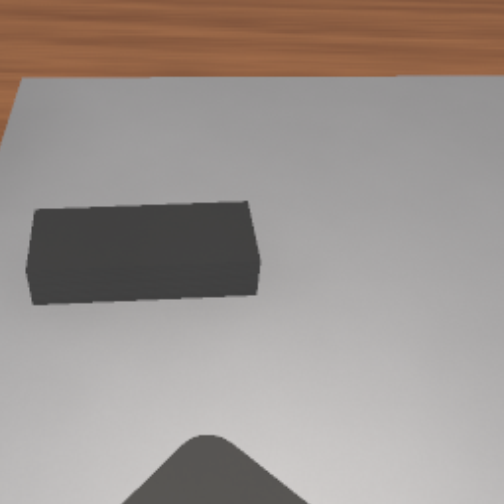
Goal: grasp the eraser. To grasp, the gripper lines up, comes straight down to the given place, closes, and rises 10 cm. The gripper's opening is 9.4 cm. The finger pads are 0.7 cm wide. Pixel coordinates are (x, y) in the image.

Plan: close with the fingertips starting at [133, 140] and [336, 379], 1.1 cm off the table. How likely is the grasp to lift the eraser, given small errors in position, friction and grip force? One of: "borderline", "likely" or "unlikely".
borderline
